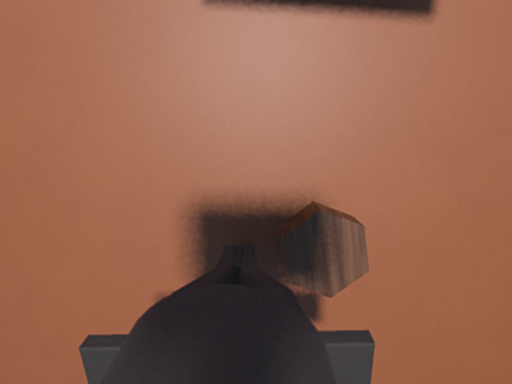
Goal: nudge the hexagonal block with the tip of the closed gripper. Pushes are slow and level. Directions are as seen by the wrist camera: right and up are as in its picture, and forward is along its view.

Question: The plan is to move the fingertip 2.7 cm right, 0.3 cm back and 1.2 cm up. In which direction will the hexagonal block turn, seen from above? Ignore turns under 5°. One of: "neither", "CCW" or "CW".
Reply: CW

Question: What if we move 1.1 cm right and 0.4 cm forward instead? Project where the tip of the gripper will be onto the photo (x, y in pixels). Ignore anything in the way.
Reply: (262, 260)
